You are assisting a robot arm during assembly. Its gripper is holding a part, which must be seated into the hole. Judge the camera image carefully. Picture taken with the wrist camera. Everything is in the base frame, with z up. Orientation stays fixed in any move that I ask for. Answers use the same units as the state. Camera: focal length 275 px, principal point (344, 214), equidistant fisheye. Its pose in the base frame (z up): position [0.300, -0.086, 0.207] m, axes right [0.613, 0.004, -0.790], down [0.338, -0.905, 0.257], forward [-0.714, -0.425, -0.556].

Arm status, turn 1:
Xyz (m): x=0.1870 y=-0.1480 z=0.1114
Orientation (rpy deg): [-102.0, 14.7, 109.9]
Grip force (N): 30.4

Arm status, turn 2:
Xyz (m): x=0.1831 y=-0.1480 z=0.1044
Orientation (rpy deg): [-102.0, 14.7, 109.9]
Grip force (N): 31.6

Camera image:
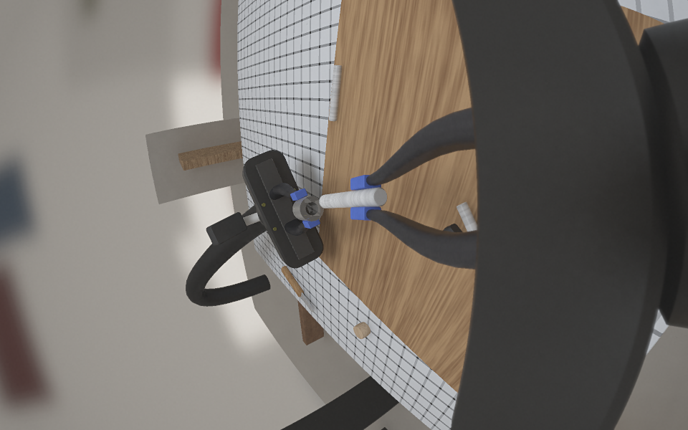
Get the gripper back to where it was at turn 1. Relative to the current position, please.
x=0.0039 y=0.0000 z=0.0070
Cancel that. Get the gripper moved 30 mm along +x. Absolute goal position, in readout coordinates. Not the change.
x=0.2131 y=-0.1480 z=0.1044
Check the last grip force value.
31.6 N
